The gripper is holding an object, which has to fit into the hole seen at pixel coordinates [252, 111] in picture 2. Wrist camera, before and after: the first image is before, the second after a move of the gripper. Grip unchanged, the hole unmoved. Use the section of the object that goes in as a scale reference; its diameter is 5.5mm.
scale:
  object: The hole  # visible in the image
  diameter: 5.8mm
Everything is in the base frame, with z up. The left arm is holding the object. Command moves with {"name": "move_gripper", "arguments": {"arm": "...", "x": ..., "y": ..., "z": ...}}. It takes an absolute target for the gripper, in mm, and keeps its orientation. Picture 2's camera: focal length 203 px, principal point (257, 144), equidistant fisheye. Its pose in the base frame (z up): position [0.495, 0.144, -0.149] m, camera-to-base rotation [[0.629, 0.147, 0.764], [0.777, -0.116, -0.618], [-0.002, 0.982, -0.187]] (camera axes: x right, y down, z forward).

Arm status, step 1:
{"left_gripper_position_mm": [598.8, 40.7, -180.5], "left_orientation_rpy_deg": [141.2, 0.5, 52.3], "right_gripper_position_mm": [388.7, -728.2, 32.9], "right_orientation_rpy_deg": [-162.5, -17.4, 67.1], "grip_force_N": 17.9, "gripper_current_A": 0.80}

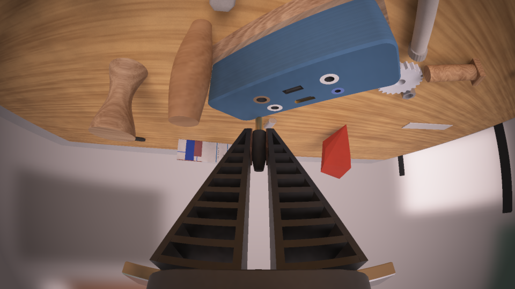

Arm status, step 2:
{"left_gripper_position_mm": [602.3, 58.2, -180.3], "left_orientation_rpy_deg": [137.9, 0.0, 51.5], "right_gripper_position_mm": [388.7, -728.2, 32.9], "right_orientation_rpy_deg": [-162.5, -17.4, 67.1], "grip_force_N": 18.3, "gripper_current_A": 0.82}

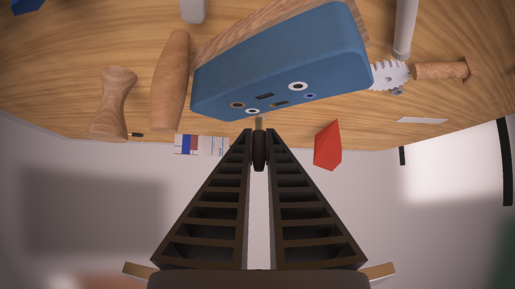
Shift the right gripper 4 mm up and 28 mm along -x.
{"name": "move_gripper", "arguments": {"arm": "right", "x": 360.7, "y": -728.2, "z": 36.9}}
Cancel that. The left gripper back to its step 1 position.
{"name": "move_gripper", "arguments": {"arm": "left", "x": 598.8, "y": 40.7, "z": -180.5}}
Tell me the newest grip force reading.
18.3 N
